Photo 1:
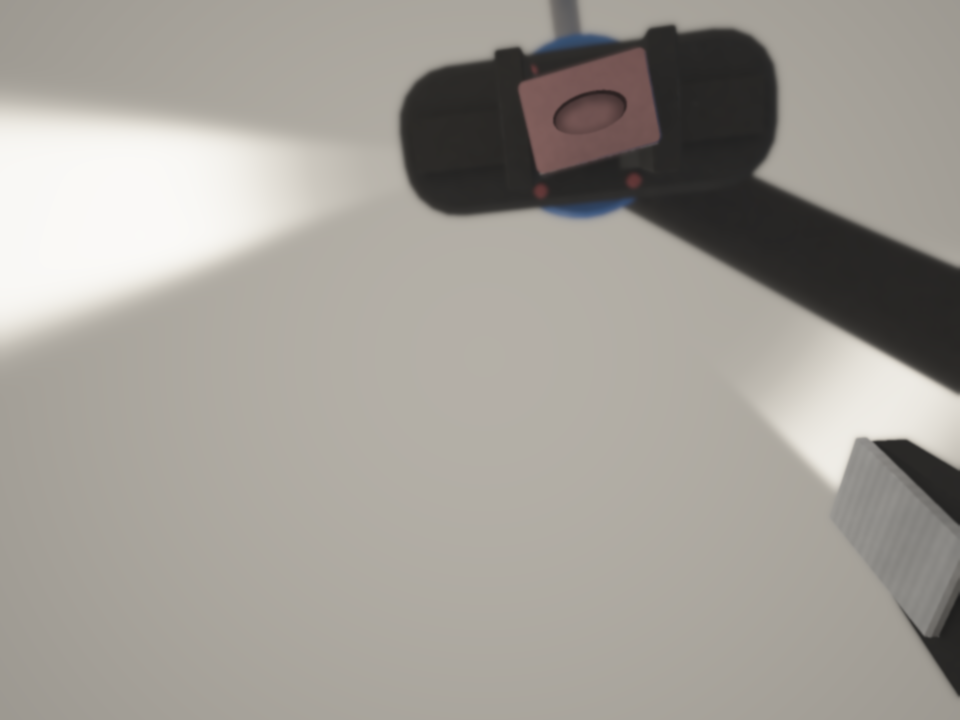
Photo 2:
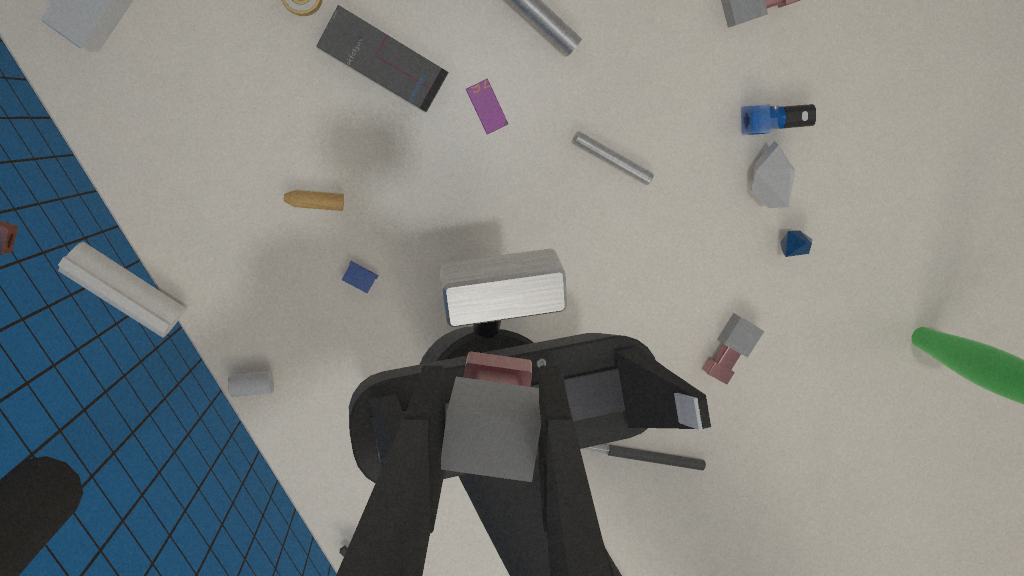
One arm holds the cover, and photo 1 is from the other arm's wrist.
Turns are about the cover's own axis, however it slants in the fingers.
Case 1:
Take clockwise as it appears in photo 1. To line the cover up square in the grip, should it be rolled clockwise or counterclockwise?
clockwise
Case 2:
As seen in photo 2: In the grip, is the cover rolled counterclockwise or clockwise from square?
clockwise
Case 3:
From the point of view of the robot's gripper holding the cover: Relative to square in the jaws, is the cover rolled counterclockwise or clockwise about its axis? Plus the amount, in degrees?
clockwise, 8 degrees
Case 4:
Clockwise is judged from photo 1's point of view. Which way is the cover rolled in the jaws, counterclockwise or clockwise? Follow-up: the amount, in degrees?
counterclockwise, 8 degrees
